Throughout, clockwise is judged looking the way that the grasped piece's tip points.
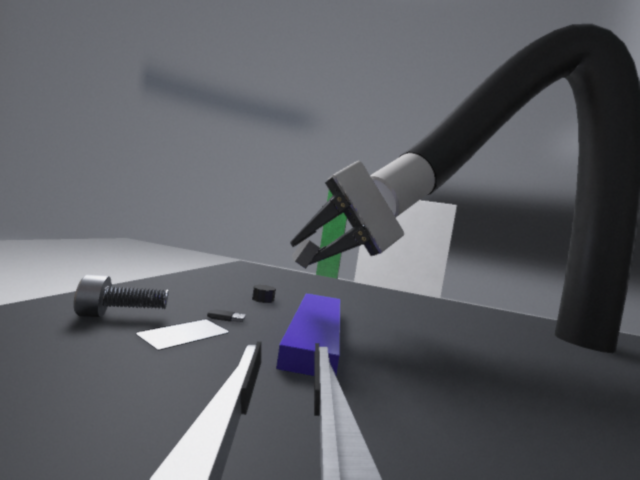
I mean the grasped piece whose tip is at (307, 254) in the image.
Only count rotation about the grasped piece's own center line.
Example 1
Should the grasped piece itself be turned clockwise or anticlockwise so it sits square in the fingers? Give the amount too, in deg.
anticlockwise, 22°
